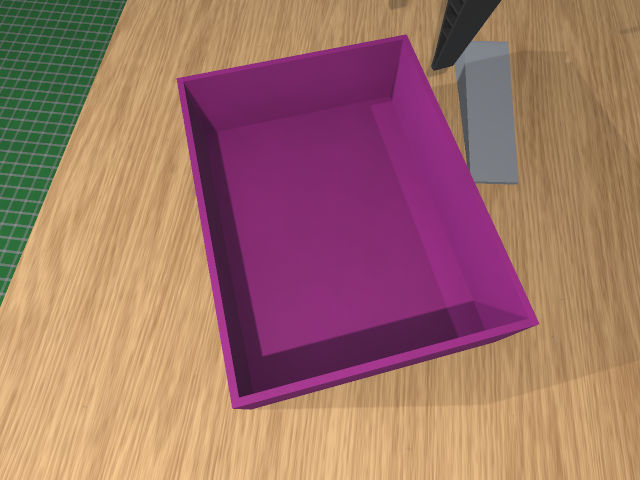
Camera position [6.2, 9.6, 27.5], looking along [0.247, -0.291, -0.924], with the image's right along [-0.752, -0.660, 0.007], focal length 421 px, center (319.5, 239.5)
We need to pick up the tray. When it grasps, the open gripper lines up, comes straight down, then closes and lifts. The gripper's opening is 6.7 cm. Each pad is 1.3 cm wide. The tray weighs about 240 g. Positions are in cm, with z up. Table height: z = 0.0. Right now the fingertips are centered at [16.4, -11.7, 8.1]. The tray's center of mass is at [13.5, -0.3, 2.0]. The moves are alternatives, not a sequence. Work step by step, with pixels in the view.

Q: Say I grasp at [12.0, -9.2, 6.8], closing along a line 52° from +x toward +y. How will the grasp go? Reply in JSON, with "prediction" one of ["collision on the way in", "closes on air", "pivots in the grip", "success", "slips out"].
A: Open fingertips: [395, 105] and [499, 90]
Their height above the table: 6.8 cm
Way in: clear.
Between the pads: nothing. They close 0.9 cm short of it.
Answer: {"prediction": "closes on air"}

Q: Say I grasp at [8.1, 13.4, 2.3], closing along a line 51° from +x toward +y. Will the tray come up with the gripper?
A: Open fingertips: [180, 457] and [304, 432]
Their height above the table: 2.3 cm
Way in: clear.
Between the pads: nothing. They close 1.1 cm to the side of it.
Answer: No

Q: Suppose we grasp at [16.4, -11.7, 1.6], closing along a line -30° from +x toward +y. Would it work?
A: Open fingertips: [383, 65] and [417, 130]
Their height above the table: 1.6 cm
Way in: a finger hits the tray at [426, 91].
Answer: No.

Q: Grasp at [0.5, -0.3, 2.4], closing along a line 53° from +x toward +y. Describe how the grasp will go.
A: Open fingertips: [447, 357] and [555, 333]
Their height above the table: 2.4 cm
Way in: a finger hits the tray at [464, 344].
Answer: A finger hits the tray on the way in.
